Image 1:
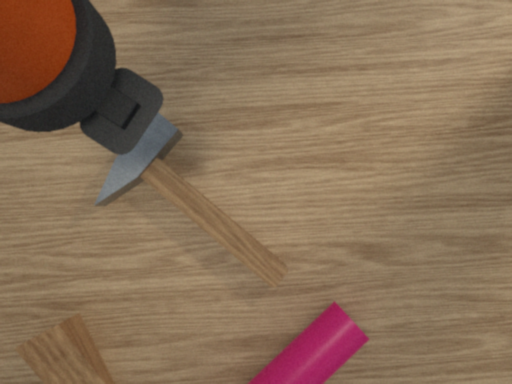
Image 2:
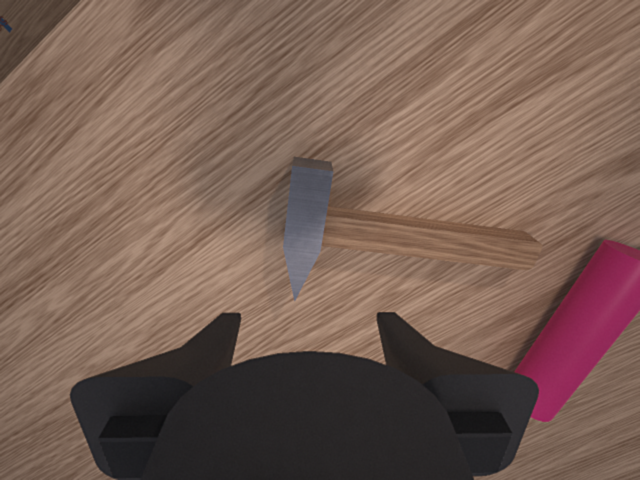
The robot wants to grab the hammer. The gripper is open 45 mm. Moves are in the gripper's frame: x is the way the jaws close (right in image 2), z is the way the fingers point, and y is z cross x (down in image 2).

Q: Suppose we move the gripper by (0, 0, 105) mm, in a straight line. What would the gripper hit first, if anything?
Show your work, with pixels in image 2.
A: Path of the gripper's tip: (309, 316) to (309, 206)
Height above the table: 138 mm to 34 mm
Nothing is in the way.
Answer: Nothing

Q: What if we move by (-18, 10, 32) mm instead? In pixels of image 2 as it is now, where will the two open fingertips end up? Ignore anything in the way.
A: (214, 289) and (320, 289)
